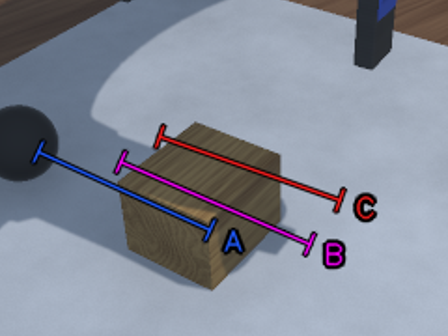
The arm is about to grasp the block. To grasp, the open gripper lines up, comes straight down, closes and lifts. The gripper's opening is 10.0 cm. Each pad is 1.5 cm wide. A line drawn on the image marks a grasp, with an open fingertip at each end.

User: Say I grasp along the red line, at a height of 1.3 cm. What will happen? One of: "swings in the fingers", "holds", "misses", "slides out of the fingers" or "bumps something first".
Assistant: misses
